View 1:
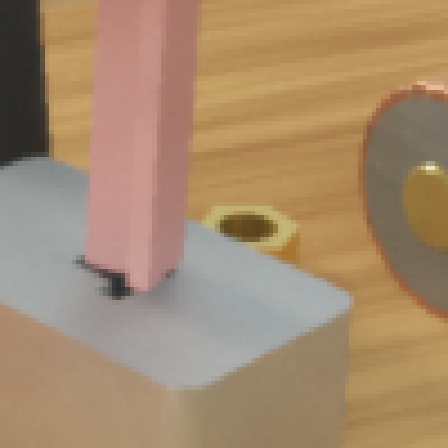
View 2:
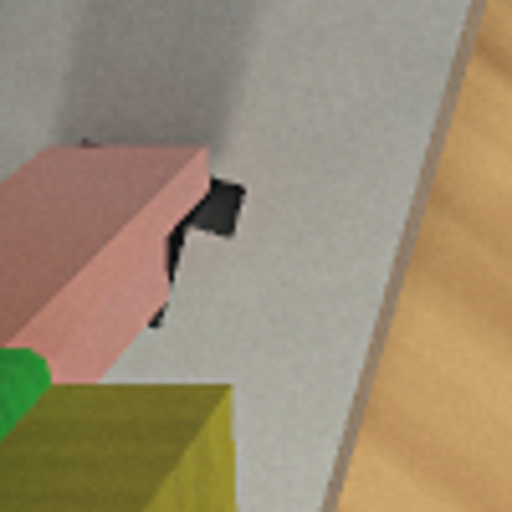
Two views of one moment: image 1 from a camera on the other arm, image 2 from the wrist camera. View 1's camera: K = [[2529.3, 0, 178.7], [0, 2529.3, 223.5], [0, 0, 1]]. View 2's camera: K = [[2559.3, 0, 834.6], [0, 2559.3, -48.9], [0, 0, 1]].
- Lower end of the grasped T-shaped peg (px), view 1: (128, 269)
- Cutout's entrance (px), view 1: (116, 270)
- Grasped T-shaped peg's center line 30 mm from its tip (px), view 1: (142, 30)
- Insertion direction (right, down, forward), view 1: [-0.03, 0.89, 0.46]
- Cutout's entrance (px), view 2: (142, 241)
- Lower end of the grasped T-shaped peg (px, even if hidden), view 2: (134, 219)
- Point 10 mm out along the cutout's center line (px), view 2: (102, 292)
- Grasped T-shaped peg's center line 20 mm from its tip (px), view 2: (31, 322)
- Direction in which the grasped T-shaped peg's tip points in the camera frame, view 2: [0.00, -0.17, 0.99]
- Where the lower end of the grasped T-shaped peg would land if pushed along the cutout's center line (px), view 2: (135, 218)
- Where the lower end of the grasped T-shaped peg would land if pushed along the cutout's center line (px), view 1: (128, 272)
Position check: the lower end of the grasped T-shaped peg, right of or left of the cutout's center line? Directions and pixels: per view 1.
Right
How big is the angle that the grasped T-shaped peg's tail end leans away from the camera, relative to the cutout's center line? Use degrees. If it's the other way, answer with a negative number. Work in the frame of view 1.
2
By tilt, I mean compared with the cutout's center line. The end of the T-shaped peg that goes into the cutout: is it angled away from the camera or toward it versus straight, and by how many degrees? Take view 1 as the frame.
Toward the camera, 2°
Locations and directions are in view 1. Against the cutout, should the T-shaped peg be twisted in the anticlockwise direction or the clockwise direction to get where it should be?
clockwise
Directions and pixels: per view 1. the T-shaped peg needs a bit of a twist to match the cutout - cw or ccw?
cw
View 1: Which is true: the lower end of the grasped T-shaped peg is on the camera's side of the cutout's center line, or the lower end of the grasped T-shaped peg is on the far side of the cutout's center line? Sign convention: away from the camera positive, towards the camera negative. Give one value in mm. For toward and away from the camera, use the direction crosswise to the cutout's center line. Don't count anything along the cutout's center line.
0
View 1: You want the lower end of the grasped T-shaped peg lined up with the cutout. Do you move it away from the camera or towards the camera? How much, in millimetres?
0 mm
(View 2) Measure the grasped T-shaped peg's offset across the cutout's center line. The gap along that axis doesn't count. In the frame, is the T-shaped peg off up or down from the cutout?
up
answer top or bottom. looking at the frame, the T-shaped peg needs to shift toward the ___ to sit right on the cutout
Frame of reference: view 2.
bottom
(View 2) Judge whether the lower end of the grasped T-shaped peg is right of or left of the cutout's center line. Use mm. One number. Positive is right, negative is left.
0
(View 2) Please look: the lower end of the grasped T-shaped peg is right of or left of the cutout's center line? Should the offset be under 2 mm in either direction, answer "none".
none
